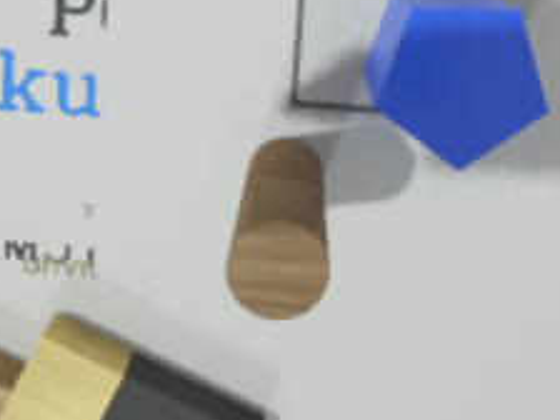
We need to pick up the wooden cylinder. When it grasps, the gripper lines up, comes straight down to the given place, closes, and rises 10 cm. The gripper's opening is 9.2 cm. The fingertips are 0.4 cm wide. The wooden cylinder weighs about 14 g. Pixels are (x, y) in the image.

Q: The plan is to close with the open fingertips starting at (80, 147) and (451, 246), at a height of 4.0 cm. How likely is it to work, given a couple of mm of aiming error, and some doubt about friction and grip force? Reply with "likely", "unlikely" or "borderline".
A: borderline
